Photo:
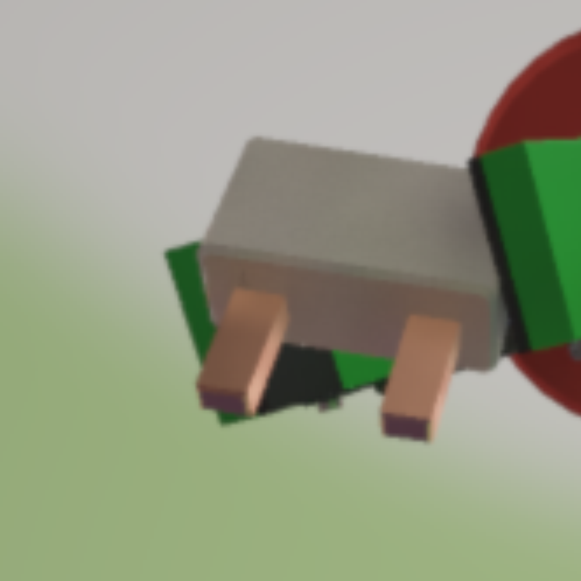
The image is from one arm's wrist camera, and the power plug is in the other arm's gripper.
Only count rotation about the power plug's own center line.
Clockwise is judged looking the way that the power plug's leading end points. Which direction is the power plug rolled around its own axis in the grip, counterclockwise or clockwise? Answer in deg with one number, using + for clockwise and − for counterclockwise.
-27.4

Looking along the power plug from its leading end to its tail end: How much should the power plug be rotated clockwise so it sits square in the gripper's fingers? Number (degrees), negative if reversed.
-27.4

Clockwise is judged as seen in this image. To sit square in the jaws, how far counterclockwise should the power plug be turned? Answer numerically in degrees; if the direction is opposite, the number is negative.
27.4

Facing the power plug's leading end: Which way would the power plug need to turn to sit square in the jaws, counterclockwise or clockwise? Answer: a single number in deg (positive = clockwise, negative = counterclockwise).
-27.4
